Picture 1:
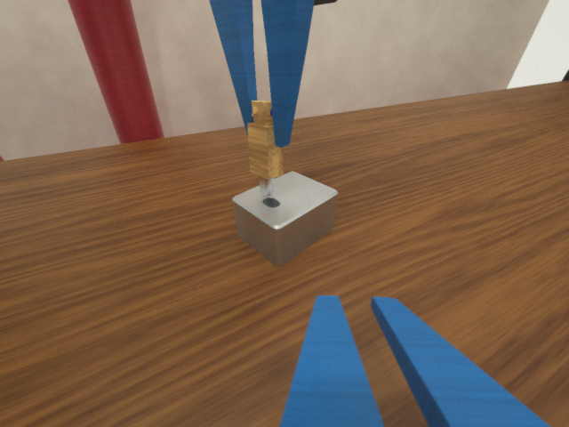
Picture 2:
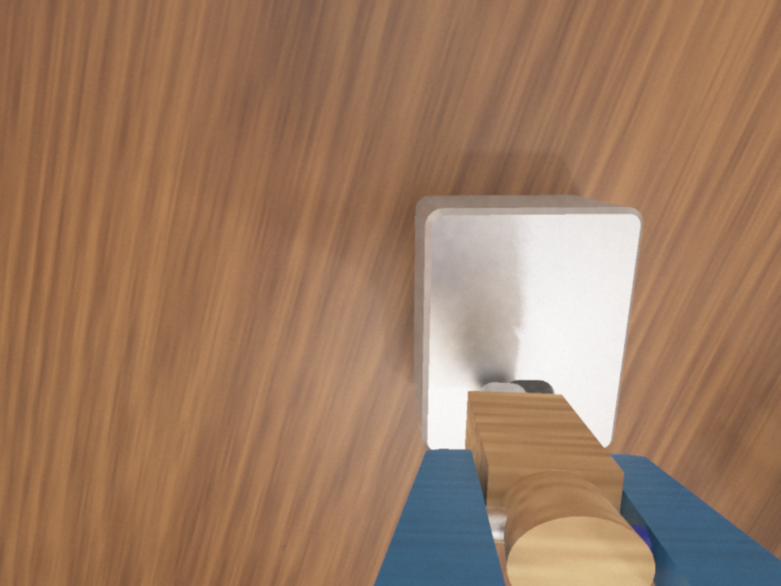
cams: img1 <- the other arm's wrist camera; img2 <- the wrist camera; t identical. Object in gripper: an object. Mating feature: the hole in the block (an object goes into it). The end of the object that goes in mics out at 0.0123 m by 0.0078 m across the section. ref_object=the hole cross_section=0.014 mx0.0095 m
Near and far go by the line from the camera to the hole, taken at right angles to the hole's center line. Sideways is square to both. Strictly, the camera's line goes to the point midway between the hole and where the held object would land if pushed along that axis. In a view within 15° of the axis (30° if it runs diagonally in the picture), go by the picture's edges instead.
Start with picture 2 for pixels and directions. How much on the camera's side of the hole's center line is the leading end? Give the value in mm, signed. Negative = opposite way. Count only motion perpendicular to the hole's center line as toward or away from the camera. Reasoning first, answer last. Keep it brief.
Picture 2: leading end at (501,395), hole at (527,397)
Picture 1: leading end at (266,193), hole at (271,202)
Let g be the gap along the axis, d the offset away from picture 2's camera, and s the offset to the right in picture 2
s ≈ -5.7 mm
In picture 2 it looks -3.4 mm out along the axis: 0.53 g + 0.84 d + 0.03 s = -3.4
In picture 1 it looks 7.0 mm out along the axis: 0.84 g - 0.5 d - 0.2 s = 7.0
Solving: g = 3.4 mm, d = -6.0 mm
So: 6.0
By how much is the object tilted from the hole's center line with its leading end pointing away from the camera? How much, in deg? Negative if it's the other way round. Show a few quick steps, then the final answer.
Leading end at (501,395)
50 mm back along its center line: (557,517)
If it were straight, that would be at (577,549)
The difference has a component of 34.7 px nearer to the camera
At about 5.28 px/mm, that's 34.7 / 5.28 = 6.6 mm
Its rear end leans asin(6.6 / 50) = 8° that way, so its leading end points further from the camera
So: 8
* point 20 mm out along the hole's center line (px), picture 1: (269,177)
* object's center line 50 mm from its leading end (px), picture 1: (265,120)
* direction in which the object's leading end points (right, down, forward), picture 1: [-0.02, 0.87, 0.49]
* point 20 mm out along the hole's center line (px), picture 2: (553,440)
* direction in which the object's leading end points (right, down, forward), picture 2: [0.05, -0.17, 0.98]
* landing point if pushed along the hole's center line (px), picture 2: (498,389)
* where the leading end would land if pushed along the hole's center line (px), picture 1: (266,197)
